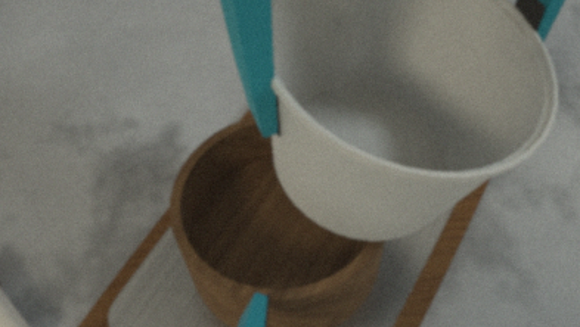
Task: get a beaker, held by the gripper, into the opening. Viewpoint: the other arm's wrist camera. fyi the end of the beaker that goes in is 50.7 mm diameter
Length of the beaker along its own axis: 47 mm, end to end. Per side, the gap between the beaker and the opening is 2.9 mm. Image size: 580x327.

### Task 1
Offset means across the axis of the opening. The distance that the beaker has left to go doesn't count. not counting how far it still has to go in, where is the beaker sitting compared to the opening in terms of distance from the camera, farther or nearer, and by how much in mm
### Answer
farther, 9.0 mm
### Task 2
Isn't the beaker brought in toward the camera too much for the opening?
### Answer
No
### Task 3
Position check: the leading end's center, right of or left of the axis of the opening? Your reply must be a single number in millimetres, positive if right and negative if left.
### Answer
+23.4
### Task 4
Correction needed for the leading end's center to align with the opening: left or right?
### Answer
Left
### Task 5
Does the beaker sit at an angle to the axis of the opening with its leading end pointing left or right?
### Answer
Left
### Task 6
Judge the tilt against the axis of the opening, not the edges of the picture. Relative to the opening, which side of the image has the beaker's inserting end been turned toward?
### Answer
Left
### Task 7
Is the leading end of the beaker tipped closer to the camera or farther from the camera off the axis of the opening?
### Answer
Farther
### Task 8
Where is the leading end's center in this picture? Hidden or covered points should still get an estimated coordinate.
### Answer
[364, 157]
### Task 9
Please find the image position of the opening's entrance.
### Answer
[279, 197]
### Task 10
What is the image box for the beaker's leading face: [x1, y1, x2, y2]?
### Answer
[274, 87, 449, 240]
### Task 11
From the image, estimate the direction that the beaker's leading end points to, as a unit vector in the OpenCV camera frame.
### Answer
[-0.19, 0.46, 0.87]
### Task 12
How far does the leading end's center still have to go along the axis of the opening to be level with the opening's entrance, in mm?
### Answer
7.1 mm
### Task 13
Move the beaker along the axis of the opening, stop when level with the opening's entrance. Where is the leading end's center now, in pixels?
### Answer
[362, 172]
